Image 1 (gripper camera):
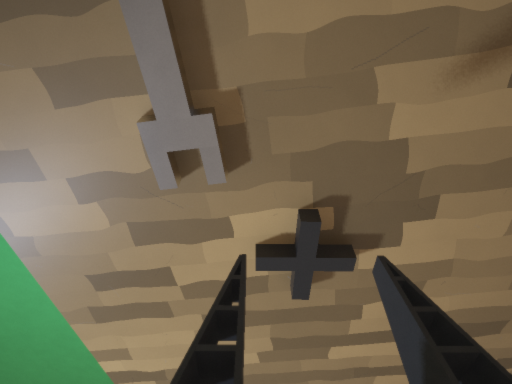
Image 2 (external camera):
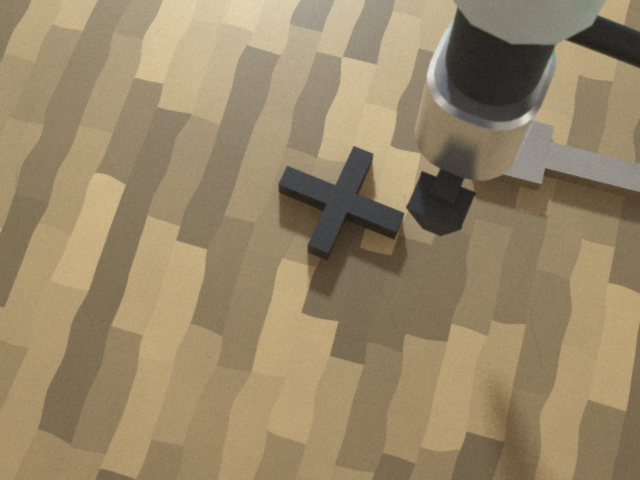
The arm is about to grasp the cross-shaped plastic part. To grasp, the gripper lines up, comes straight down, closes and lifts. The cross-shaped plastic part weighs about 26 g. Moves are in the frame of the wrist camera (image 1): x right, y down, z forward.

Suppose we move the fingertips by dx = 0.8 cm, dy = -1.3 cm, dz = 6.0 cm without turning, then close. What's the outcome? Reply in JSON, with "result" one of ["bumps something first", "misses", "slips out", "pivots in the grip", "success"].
{"result": "misses"}
